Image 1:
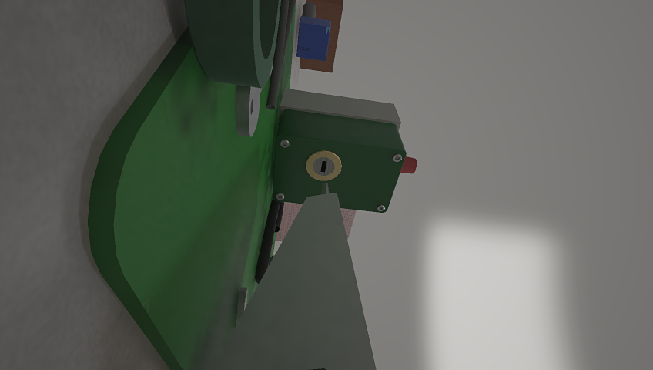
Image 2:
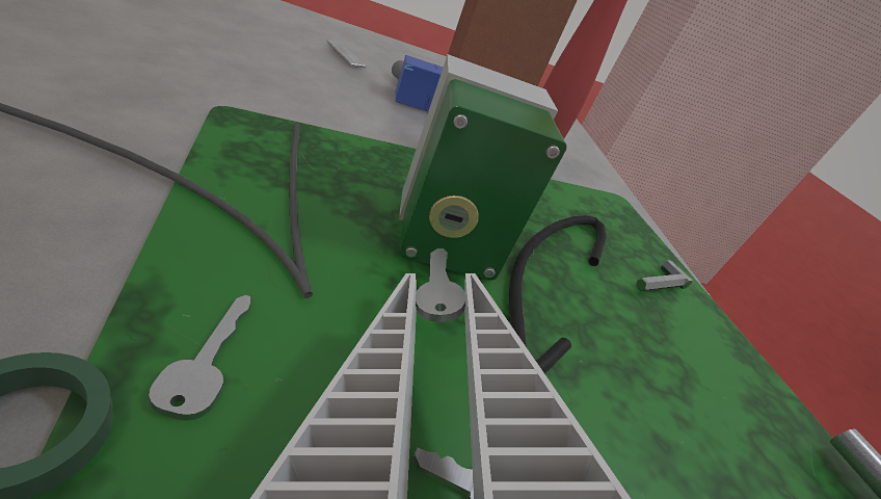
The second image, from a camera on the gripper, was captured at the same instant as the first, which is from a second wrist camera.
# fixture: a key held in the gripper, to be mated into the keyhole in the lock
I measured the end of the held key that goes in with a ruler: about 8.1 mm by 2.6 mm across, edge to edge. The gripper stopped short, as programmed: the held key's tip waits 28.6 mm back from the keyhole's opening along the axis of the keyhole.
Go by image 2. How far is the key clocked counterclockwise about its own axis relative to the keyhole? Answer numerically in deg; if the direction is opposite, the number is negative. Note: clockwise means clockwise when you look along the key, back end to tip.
19

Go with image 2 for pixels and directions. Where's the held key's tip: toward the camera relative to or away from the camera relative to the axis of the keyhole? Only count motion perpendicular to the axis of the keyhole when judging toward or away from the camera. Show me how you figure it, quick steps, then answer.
Image 2: tip at (440, 251), keyhole at (453, 218)
Image 1: tip at (325, 185), keyhole at (323, 166)
Let g be the gap along the axis, d the offset away from image 2's camera, and s the offset to the right in image 2
s ≈ -6.2 mm
In image 2 it looks 13.3 mm out along the axis: 0.55 g + 0.84 d + 0.02 s = 13.3
In image 1 it looks 1.2 mm across the axis (right is positive): -0.98 d + 0.22 s = 1.2
Solving: g = 28.4 mm, d = -2.6 mm
Answer: toward

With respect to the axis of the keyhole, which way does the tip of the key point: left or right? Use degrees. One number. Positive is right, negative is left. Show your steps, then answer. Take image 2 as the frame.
Tip at (440, 251)
30 mm back along its center line: (440, 301)
If it were straight, that would be at (440, 301)
The difference has a component of 0.0 px left
At about 2.78 px/mm, that's 0.0 / 2.78 = 0.0 mm
Its back end leans asin(0.0 / 30) = 0° that way
Answer: 0

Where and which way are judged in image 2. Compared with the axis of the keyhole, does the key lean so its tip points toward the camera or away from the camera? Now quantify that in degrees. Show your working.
Tip at (440, 251)
30 mm back along its center line: (440, 301)
If it were straight, that would be at (440, 301)
The difference has a component of 0.0 px toward the camera
At about 2.03 px/mm, that's 0.0 / 2.03 = 0.0 mm
Its back end leans asin(0.0 / 30) = 0° that way
Answer: 0 degrees
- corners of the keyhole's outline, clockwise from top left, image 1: (322, 160), (326, 161), (324, 172), (320, 171)
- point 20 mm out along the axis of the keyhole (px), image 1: (323, 185)
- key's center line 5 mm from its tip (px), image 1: (325, 191)
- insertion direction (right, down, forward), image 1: [0.00, -0.60, 0.80]
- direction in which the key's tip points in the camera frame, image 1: [0.00, -0.60, 0.80]
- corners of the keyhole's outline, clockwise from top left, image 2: (446, 213), (463, 218), (461, 223), (444, 218)
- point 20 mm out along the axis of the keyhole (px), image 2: (455, 243)
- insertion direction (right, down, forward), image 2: [0.00, -0.60, 0.80]
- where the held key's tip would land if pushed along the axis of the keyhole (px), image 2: (440, 213)
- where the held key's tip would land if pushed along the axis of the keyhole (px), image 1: (325, 157)
